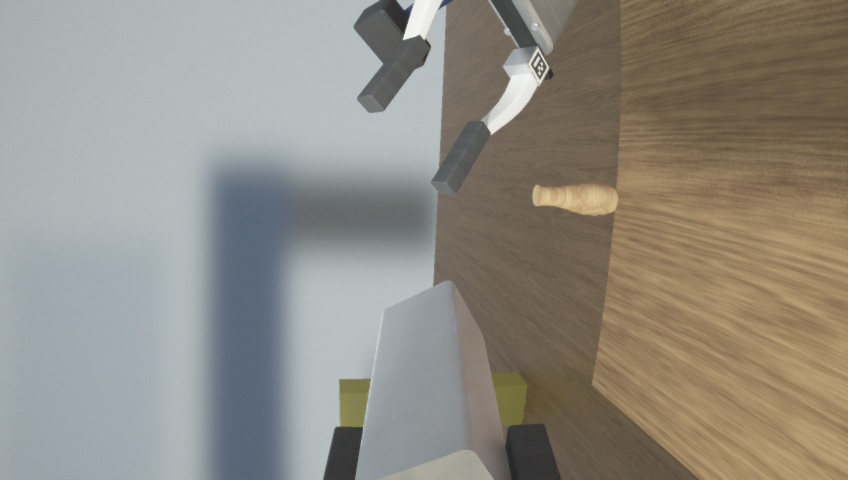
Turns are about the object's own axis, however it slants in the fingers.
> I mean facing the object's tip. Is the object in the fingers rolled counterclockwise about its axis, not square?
no
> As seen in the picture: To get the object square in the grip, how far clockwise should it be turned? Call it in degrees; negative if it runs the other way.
+27
